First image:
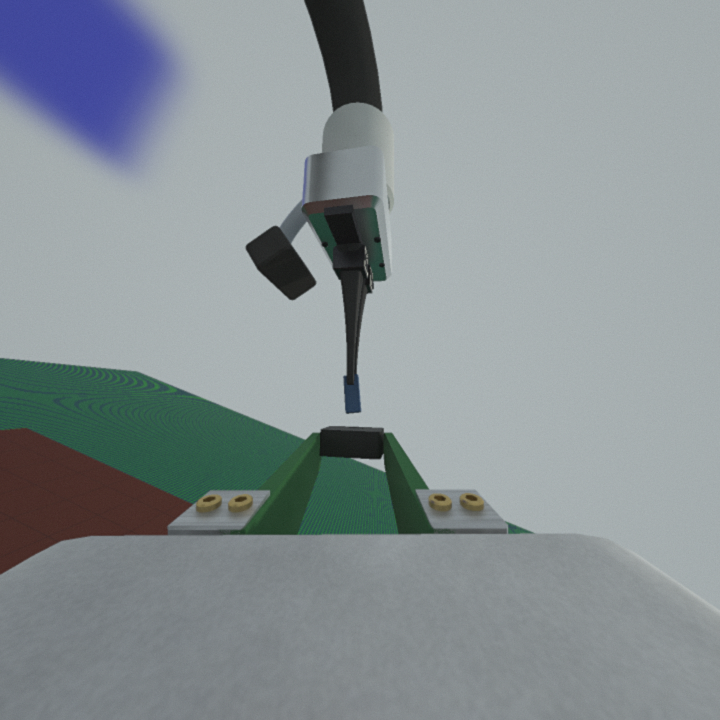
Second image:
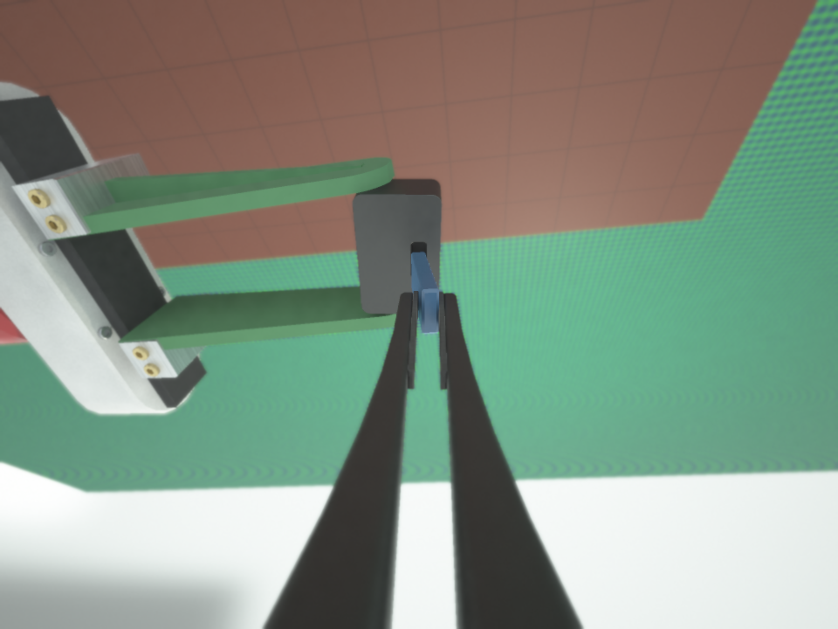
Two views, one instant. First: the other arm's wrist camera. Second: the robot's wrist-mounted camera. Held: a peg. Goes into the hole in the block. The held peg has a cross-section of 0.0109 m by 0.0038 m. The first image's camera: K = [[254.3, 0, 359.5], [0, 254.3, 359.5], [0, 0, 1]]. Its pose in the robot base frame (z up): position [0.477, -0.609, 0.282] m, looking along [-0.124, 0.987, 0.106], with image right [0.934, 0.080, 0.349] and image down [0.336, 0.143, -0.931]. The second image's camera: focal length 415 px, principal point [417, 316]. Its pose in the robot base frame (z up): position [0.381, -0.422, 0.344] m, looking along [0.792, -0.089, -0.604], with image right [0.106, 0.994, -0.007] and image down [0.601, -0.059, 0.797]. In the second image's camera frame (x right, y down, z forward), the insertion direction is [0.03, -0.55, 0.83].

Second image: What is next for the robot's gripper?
Tilt the peg's rear end 7° left and 7° farther from the camera, pivoting on its tip. Move the peg 1.7 mm farther from the camera. Then slide it straight in.
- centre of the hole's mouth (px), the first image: [355, 427]
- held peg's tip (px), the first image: [353, 413]
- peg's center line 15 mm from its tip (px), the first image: [352, 391]
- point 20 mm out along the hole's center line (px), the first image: [356, 397]
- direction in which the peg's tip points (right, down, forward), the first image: [0.08, 0.95, -0.30]
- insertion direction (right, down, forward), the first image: [-0.02, 0.99, -0.16]
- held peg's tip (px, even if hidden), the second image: [418, 270]
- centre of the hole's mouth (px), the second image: [418, 260]
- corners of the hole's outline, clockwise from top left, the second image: [410, 242], [426, 242], [426, 278], [411, 278]
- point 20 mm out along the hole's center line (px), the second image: [416, 295]
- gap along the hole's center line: 9.6 mm
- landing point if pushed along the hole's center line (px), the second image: [419, 255]
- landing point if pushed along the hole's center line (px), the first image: [353, 427]
